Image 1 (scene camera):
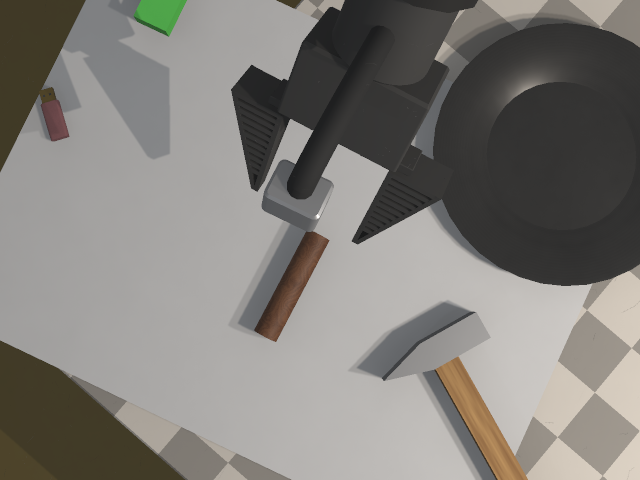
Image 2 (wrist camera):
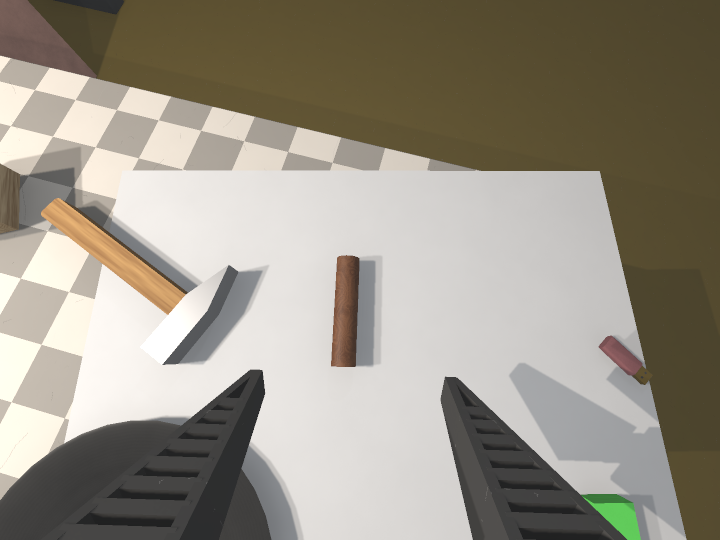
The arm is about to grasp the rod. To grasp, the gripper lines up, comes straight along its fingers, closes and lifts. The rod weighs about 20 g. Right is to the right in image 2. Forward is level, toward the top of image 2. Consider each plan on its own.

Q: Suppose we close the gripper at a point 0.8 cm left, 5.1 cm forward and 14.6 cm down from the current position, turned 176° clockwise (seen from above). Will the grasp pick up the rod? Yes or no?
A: Yes

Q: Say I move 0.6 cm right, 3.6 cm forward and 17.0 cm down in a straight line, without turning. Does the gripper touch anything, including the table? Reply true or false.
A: true

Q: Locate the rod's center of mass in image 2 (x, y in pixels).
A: [345, 310]

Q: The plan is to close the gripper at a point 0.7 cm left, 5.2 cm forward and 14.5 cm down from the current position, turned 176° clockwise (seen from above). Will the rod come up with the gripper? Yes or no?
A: Yes

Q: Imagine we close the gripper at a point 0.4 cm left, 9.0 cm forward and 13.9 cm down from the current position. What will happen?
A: It slips out of the fingers as they lift.

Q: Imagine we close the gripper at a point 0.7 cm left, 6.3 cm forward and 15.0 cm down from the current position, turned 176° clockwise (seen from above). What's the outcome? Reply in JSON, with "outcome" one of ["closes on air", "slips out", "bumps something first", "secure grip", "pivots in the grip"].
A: {"outcome": "secure grip"}

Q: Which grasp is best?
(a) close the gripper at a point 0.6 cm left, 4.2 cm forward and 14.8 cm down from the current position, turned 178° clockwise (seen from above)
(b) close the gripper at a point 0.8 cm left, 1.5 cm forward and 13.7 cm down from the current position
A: (a)

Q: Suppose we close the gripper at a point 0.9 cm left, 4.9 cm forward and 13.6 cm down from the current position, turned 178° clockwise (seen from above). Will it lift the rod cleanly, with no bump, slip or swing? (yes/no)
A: no

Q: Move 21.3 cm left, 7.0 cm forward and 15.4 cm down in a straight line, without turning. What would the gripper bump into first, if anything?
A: The hammer

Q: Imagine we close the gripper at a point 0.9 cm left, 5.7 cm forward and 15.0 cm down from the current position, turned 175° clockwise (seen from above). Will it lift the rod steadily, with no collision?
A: Yes

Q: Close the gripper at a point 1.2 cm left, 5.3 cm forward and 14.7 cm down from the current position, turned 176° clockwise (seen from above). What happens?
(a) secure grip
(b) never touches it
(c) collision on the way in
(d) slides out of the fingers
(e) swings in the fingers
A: a
